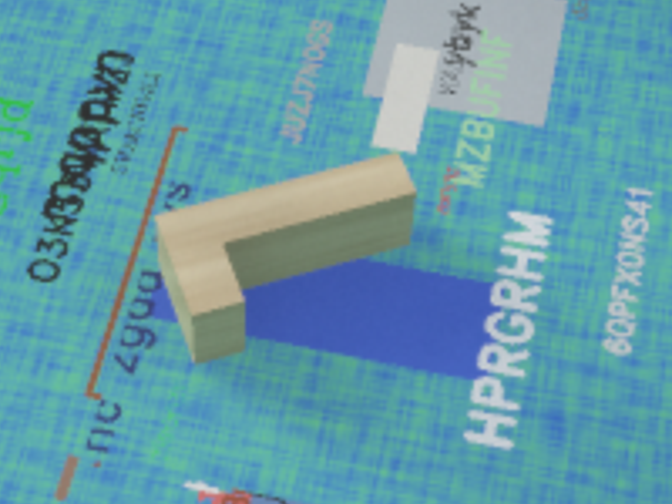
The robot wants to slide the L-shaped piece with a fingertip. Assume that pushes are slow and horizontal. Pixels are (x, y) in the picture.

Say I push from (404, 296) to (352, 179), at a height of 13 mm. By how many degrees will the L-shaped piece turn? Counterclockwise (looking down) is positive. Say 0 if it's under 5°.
37
